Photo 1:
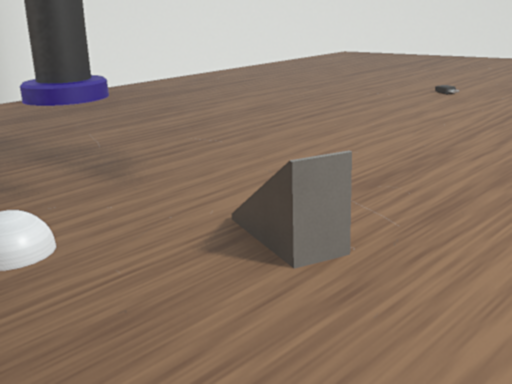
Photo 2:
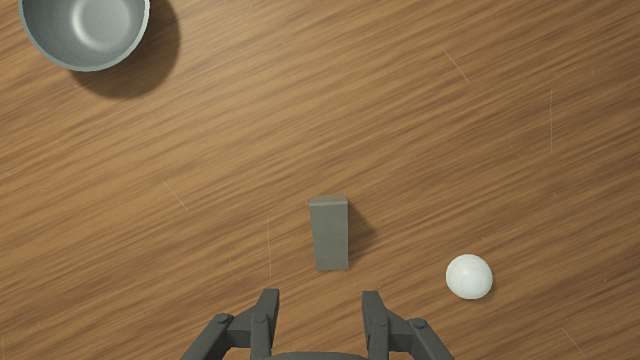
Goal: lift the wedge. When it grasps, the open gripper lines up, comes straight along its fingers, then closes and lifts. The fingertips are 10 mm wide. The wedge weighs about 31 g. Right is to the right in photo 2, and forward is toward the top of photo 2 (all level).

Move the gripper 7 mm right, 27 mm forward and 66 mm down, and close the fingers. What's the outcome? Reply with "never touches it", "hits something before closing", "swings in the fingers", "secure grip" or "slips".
never touches it

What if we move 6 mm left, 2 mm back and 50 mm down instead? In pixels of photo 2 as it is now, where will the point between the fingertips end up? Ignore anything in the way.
(311, 267)

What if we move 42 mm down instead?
(321, 268)

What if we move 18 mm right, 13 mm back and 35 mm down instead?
(352, 295)
